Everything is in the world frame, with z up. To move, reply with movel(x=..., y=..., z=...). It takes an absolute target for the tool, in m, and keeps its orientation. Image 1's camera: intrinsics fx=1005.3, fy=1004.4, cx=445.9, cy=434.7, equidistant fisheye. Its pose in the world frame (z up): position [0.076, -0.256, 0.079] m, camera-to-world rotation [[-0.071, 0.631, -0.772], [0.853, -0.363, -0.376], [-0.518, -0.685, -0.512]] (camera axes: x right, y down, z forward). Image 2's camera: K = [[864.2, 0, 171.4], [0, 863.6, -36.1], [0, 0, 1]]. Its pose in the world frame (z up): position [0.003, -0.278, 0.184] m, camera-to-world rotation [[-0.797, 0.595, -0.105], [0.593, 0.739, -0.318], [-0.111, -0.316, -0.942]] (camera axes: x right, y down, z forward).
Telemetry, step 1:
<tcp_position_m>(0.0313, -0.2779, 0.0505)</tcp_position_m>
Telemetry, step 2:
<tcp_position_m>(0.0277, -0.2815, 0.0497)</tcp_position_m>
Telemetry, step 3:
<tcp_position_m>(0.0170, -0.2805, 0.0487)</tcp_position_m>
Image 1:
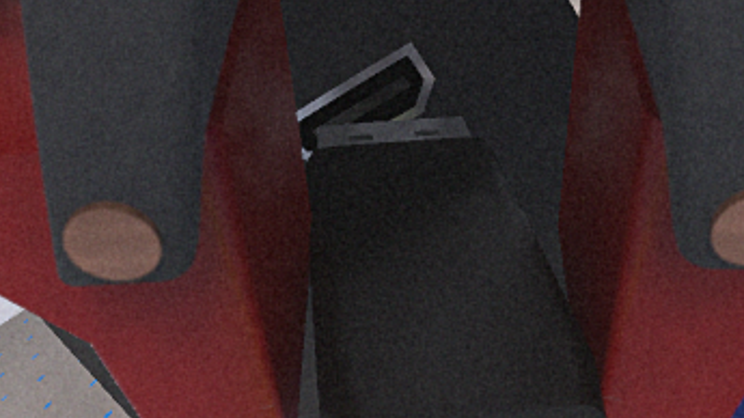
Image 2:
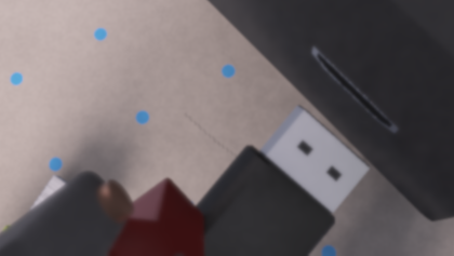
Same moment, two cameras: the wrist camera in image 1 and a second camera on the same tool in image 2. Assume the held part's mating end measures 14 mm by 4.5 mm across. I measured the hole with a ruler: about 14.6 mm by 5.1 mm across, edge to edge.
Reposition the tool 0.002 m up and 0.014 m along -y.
movel(x=0.0170, y=-0.2945, z=0.0507)
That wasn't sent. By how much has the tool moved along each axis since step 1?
(-0.0143, -0.0026, -0.0018)
